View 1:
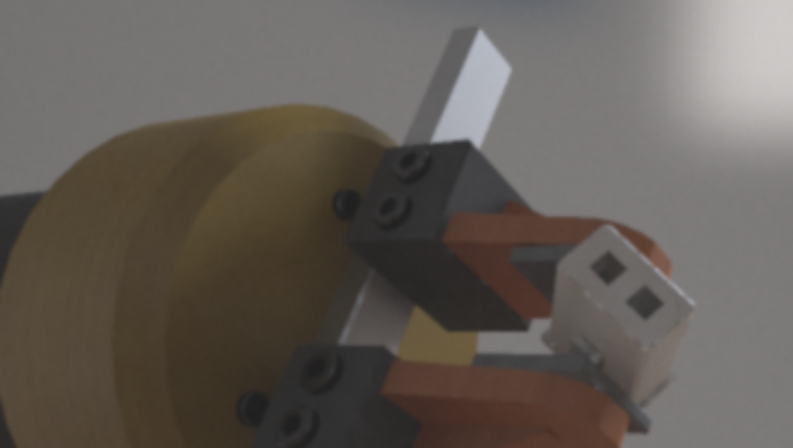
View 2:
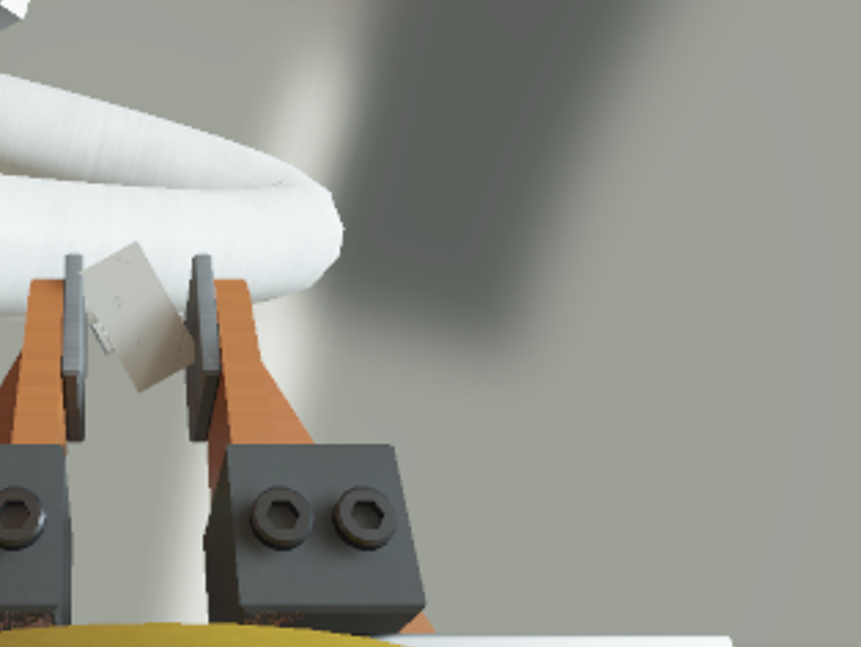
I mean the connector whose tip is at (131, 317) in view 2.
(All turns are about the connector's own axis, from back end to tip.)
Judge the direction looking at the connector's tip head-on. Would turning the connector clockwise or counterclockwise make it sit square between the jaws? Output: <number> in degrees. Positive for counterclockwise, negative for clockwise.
29.4
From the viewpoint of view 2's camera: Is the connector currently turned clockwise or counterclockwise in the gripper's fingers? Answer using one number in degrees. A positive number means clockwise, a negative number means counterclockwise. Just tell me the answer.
-29.4
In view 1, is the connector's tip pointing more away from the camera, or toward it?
toward
